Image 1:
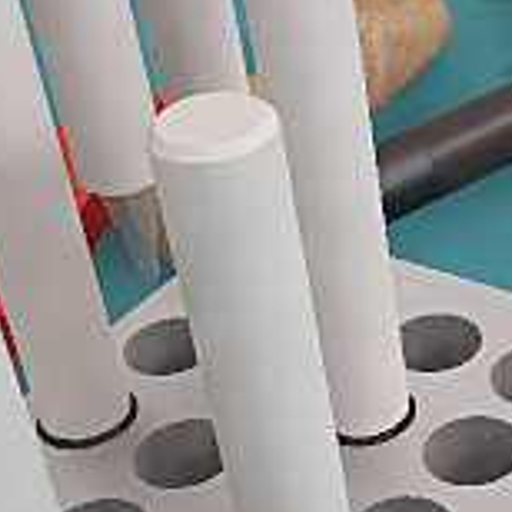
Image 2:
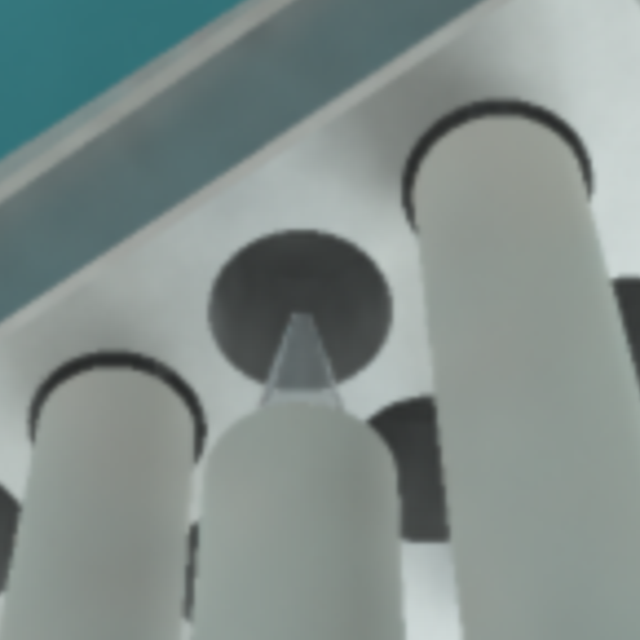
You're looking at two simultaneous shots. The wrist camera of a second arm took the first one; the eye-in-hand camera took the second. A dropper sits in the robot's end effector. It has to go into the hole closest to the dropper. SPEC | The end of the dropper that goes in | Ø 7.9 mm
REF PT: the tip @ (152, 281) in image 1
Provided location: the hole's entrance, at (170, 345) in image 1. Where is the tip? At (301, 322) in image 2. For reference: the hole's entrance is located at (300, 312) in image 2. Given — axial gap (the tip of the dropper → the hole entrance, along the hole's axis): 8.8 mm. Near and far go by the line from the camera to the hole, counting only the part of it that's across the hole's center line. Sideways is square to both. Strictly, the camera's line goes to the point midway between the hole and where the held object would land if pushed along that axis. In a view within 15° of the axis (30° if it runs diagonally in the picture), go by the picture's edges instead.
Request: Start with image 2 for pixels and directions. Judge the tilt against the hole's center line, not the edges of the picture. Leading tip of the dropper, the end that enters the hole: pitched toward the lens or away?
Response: Toward the lens
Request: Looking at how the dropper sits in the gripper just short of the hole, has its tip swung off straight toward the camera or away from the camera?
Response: Its tip has swung 2° toward the camera.
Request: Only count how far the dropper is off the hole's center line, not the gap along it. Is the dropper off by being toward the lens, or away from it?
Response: Toward the lens, 4 mm.
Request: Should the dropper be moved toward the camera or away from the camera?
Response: away from the camera
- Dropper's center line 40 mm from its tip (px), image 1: (85, 29)
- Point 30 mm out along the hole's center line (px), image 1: (125, 166)
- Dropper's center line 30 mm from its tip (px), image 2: (298, 597)
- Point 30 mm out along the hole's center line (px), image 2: (302, 551)
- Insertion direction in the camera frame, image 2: [0.02, -0.53, 0.85]
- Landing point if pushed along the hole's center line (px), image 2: (301, 262)
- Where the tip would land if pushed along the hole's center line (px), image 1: (164, 330)
